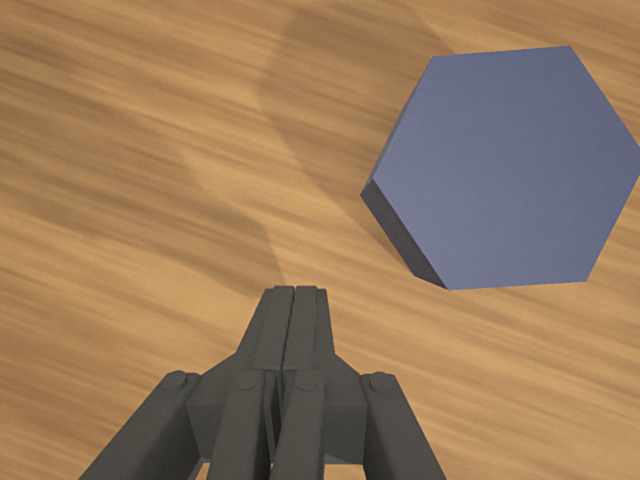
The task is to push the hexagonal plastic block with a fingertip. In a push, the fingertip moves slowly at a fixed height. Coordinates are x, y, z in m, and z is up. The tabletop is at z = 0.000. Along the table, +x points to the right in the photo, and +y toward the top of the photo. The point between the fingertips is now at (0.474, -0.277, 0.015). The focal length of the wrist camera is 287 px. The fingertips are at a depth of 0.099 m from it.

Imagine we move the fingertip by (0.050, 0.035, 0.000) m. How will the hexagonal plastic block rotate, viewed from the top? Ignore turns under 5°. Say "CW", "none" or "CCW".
none

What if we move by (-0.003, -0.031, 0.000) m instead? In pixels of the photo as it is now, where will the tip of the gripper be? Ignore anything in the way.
(287, 401)

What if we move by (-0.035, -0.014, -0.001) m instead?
(198, 352)

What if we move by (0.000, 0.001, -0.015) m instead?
(300, 300)

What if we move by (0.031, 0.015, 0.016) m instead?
(397, 273)

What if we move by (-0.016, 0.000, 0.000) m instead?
(251, 312)
